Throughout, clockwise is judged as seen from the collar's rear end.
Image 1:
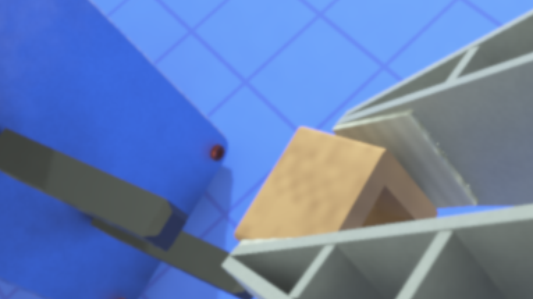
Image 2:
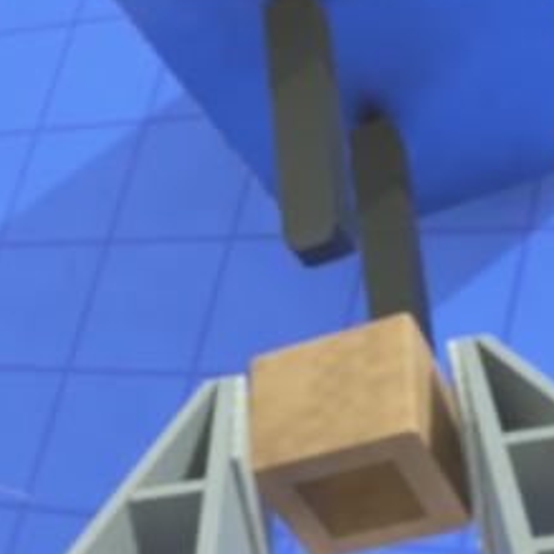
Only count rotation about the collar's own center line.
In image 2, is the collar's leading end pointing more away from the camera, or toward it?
away
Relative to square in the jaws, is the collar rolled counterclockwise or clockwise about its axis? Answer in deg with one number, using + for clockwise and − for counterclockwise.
-15
